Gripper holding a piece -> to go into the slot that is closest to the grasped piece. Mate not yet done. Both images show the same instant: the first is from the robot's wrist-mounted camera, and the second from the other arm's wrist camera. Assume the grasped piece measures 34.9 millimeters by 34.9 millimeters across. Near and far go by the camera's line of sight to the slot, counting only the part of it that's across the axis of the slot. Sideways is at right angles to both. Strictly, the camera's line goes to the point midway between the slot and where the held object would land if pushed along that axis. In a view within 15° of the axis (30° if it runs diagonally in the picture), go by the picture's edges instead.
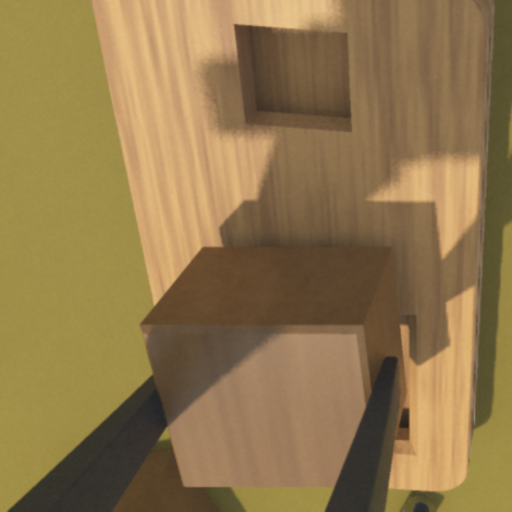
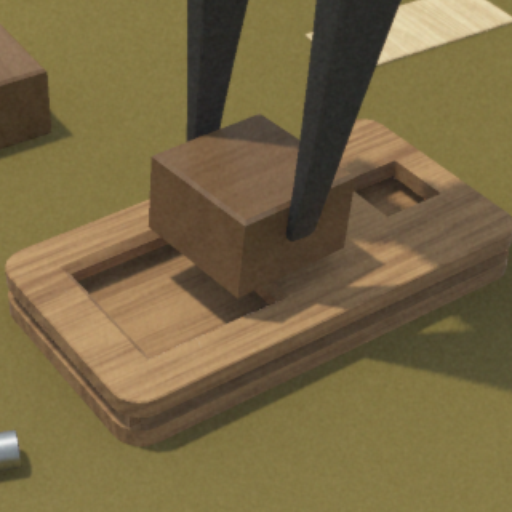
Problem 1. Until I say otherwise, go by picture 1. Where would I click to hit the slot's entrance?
(319, 382)

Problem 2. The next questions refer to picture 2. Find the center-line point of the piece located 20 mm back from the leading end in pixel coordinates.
(252, 173)

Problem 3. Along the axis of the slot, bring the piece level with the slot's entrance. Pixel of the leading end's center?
(244, 253)

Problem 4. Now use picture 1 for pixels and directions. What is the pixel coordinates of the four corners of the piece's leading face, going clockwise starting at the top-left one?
(210, 247), (388, 248), (403, 385), (240, 385)

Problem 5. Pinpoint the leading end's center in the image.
(311, 319)

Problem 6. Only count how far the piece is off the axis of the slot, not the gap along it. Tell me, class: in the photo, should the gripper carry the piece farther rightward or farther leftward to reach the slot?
It should carry it farther rightward.

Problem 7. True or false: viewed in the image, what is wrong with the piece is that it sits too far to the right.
False

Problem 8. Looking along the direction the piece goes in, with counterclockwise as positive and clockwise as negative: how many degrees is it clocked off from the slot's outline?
5°

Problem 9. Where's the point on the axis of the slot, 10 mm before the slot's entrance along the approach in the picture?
(304, 422)

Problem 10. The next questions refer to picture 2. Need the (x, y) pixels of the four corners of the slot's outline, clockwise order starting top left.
(69, 268), (192, 218), (277, 294), (150, 352)

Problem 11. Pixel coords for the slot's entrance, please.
(172, 281)

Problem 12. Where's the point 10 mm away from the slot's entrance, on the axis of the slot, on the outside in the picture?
(172, 249)

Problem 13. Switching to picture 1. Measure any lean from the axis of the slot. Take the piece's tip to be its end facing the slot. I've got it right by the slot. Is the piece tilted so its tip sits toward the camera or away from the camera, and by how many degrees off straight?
Tip away from the camera, 3°

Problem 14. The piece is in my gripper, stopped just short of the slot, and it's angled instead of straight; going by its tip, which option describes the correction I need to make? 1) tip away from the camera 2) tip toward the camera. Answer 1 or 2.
2

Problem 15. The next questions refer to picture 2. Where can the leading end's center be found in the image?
(245, 240)

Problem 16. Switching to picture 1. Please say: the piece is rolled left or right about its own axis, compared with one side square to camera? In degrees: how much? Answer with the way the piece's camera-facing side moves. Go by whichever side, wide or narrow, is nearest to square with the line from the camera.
left, 27°

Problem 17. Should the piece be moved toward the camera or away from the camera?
away from the camera

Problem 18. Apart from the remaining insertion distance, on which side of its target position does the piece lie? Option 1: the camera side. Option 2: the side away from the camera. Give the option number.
1

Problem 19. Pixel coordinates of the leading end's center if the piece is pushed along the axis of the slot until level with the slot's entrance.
(318, 304)
